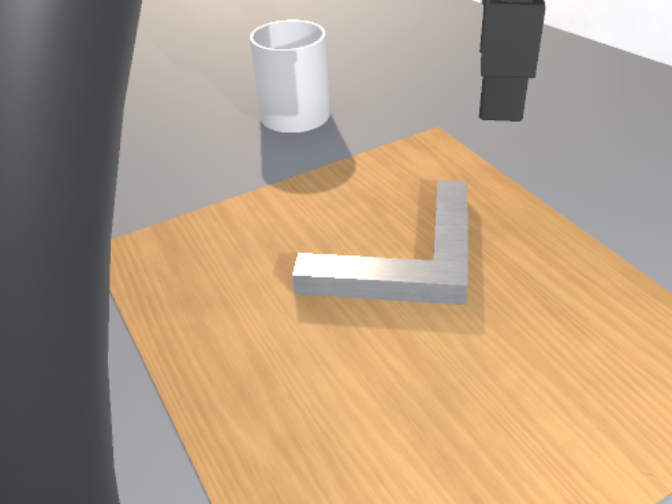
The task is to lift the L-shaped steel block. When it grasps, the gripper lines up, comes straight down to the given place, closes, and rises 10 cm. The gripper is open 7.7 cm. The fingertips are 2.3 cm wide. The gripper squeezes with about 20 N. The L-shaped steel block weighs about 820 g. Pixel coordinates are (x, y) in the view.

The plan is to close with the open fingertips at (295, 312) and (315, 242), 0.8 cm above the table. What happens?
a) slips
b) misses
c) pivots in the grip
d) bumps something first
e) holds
c
